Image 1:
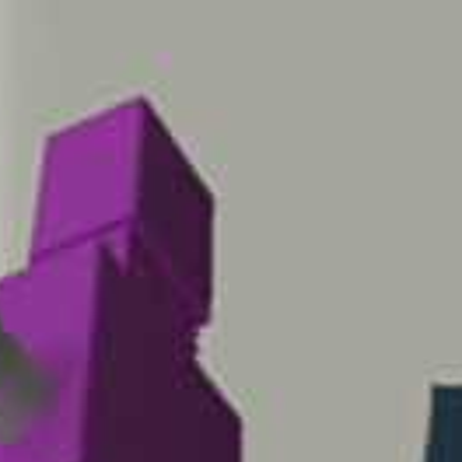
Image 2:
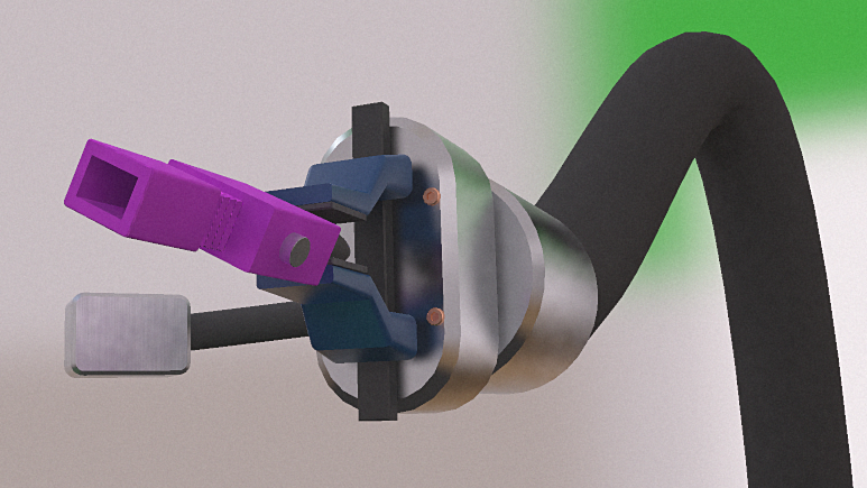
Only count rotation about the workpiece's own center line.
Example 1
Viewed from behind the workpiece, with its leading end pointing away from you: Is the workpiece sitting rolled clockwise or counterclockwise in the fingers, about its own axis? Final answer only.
Counterclockwise
